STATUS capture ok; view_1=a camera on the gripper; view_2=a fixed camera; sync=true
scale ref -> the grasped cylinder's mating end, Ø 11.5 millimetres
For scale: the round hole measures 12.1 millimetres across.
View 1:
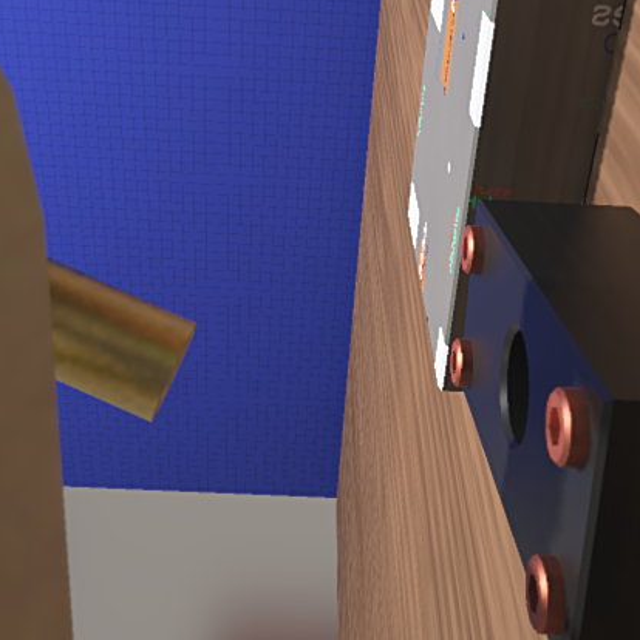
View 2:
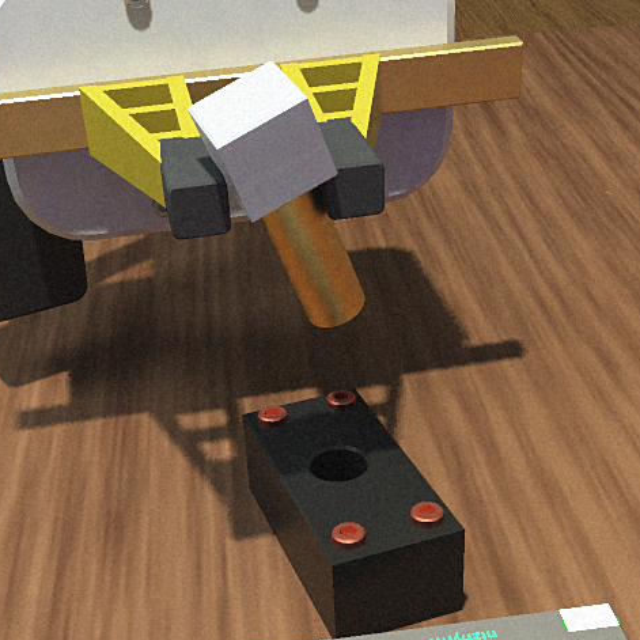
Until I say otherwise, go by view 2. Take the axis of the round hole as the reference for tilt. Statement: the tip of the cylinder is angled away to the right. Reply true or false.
true
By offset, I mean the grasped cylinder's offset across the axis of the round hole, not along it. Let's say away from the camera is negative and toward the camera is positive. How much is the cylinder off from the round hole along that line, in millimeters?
+0.8 mm
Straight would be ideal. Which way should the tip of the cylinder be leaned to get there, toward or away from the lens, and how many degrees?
Toward the lens, 12.9°
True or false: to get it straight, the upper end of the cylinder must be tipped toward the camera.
False
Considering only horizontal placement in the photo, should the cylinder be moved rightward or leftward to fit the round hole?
It should be moved leftward.
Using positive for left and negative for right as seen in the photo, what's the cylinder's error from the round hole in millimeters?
-0.9 mm
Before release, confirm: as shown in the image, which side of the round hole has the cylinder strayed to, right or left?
Right
